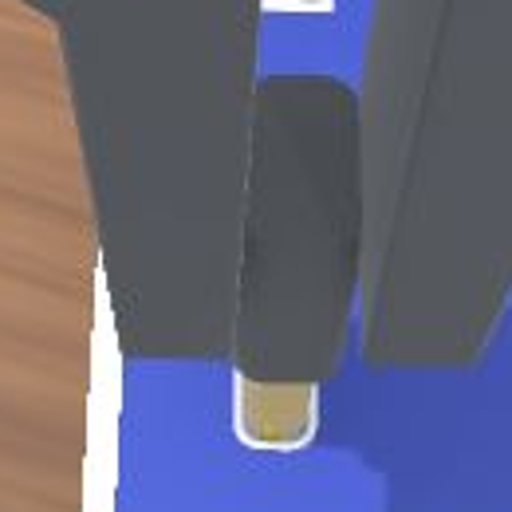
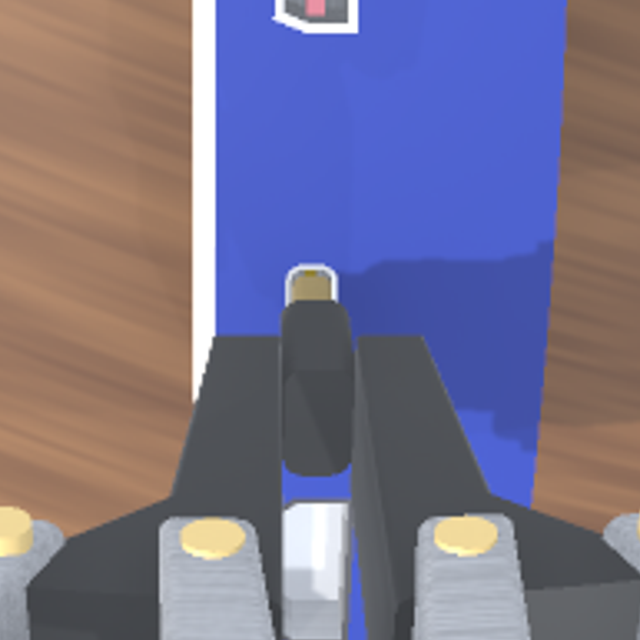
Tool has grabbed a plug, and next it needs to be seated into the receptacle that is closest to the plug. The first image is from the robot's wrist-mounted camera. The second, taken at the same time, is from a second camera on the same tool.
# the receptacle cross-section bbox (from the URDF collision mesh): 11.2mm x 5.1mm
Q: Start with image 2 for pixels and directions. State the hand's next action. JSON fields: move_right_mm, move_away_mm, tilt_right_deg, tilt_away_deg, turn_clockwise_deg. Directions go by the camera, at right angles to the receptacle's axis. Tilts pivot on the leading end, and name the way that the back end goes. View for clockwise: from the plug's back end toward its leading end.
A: {"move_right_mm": 0.0, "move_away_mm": 0.0, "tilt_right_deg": 0, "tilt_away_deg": 0, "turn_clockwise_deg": 0}
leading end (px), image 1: (276, 367)
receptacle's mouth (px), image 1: (275, 375)
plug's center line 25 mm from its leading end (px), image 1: (298, 190)
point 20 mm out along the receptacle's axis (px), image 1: (292, 243)
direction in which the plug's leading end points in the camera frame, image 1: [0.00, 0.47, 0.88]
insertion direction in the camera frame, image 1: [0.00, 0.47, 0.88]
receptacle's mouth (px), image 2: (310, 310)
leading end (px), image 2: (311, 315)
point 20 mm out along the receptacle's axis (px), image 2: (315, 381)
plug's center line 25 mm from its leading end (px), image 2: (317, 408)
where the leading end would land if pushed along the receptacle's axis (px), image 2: (310, 310)
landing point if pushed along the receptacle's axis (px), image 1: (275, 375)
